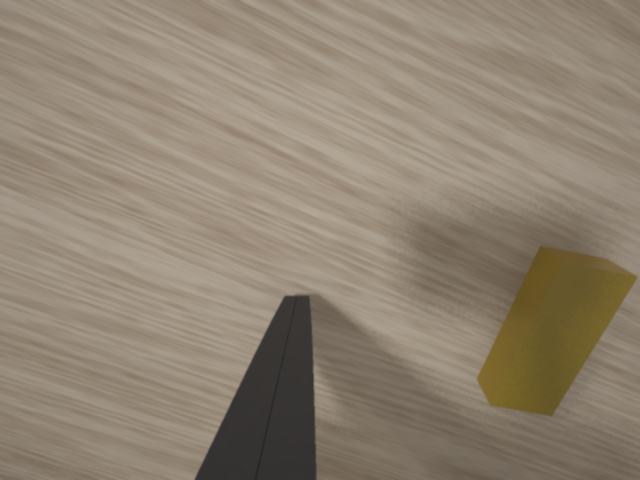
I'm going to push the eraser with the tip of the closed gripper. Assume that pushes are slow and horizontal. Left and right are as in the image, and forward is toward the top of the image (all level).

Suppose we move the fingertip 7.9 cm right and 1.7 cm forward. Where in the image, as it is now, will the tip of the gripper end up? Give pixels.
(571, 266)

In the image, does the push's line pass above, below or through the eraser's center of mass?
Above it

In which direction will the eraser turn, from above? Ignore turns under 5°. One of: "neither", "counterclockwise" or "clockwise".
clockwise

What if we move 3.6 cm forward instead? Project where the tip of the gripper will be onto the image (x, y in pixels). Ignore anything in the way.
(295, 202)

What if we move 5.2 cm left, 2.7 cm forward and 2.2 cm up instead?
(61, 265)

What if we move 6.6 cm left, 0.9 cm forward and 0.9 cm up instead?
(66, 299)

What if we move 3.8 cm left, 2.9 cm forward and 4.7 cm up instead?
(30, 320)
